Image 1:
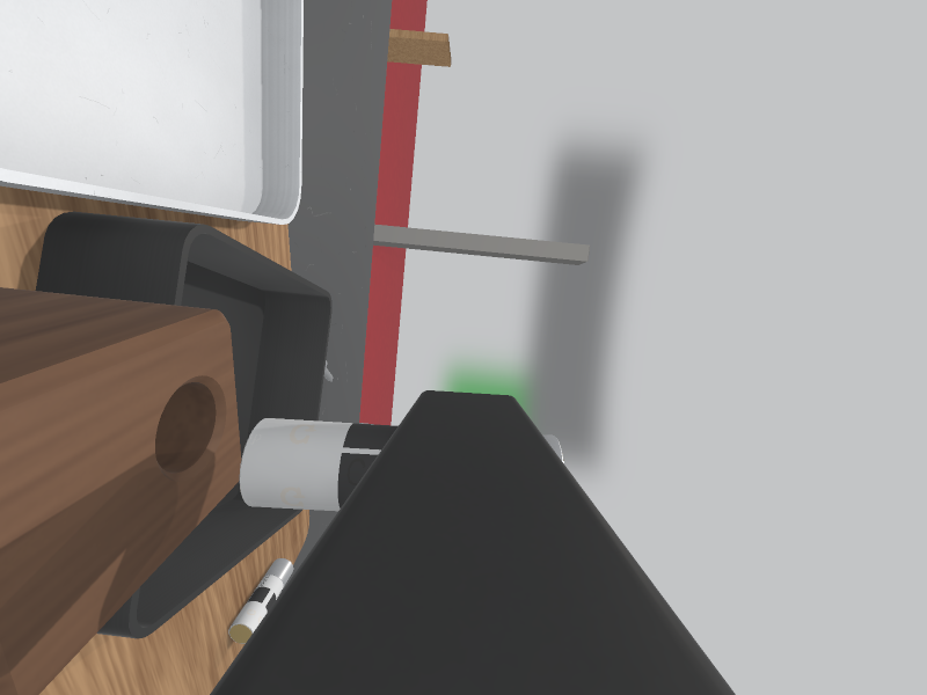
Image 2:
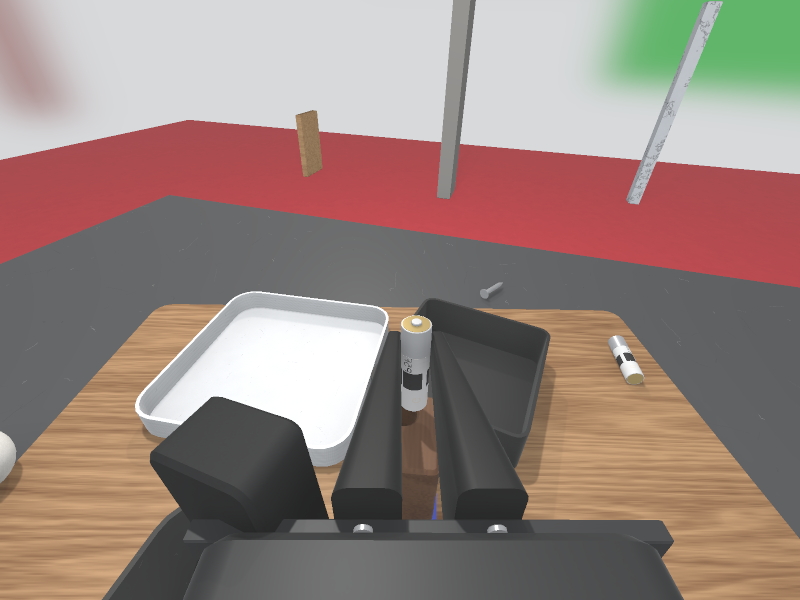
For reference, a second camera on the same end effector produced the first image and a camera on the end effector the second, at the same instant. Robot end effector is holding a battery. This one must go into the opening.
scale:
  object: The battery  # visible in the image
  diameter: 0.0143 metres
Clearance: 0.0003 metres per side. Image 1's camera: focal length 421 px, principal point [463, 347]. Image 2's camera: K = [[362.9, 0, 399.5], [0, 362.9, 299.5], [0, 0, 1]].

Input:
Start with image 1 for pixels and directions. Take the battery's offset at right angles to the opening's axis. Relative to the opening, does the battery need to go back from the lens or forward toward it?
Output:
Forward toward the lens, 3 mm.
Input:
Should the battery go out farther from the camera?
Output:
No
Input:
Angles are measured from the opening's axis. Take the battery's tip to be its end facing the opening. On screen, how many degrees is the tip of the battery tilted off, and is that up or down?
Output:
3.0°, down
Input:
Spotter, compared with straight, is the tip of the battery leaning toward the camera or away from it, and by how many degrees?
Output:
Toward the camera, 2.5°
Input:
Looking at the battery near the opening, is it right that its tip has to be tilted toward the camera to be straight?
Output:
No
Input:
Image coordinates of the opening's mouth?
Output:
[195, 427]
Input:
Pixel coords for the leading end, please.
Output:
[259, 460]
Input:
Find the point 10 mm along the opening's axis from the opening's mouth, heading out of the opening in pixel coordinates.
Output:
[254, 434]
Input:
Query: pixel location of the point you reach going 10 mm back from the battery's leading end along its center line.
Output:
[319, 464]
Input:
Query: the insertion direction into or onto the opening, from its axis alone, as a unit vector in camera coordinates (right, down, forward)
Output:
[-0.99, -0.10, 0.03]
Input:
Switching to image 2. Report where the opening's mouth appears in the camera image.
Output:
[403, 413]
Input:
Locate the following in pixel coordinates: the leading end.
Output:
[413, 401]
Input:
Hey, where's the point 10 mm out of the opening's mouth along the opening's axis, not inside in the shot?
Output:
[404, 401]
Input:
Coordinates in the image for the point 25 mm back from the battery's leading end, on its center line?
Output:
[414, 365]
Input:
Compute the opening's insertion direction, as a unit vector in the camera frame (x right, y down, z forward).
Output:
[-0.02, 0.82, 0.58]
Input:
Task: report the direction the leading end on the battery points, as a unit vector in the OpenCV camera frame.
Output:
[-0.01, 0.85, 0.52]
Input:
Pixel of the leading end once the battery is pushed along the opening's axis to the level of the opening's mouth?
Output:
[412, 414]
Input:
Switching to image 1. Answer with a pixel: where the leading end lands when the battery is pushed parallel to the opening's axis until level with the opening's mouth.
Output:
[197, 453]
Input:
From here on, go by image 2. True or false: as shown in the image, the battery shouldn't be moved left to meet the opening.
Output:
False
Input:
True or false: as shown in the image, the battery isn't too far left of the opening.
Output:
True
